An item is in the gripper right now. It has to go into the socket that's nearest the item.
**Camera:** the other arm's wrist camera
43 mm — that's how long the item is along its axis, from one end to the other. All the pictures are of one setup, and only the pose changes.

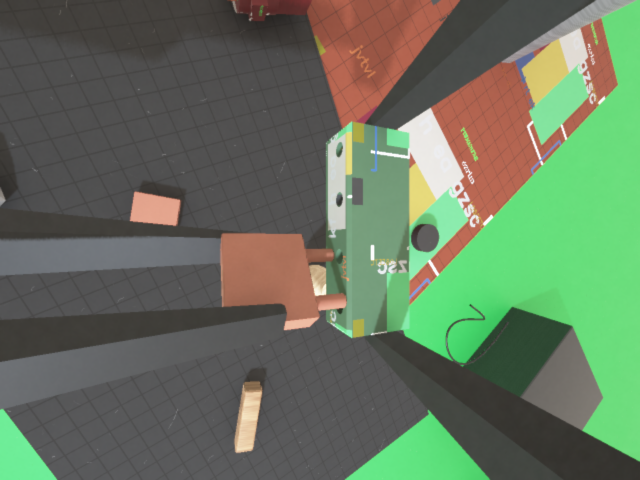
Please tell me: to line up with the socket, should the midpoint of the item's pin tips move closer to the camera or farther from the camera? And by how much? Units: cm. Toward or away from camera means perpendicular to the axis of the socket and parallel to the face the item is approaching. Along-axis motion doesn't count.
Closer, 0.1 cm
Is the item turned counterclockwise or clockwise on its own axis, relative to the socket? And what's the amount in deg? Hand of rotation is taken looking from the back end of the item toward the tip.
Counterclockwise, 32.6°
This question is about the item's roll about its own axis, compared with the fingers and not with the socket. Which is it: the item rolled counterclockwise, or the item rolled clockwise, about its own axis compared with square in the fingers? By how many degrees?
Clockwise, 23.7°
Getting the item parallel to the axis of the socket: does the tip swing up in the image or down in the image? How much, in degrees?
0.0°

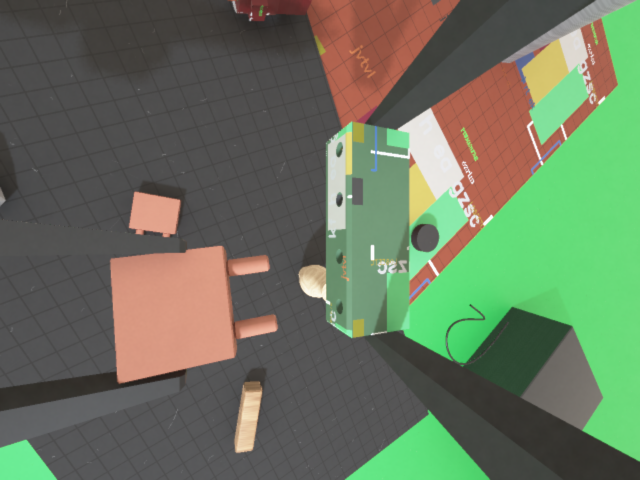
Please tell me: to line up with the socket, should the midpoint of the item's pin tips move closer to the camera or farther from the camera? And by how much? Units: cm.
Farther, 0.6 cm
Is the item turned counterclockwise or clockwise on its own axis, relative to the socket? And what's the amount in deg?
Counterclockwise, 9.5°
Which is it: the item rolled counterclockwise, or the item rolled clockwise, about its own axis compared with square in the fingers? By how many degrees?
Counterclockwise, 9.1°
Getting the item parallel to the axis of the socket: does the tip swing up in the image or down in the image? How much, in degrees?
Down, 5.3°

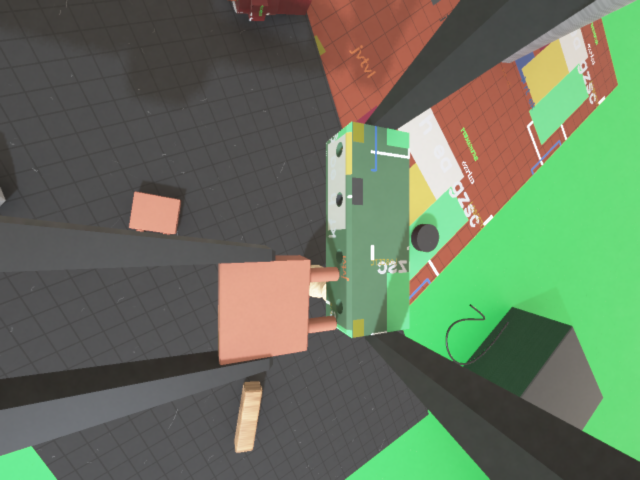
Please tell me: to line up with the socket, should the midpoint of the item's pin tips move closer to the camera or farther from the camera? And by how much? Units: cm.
Closer, 0.2 cm
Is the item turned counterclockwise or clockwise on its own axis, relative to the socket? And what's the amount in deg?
Clockwise, 6.1°
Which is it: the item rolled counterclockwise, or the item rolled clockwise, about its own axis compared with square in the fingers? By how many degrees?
0.0°
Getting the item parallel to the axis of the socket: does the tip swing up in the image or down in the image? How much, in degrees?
0.0°
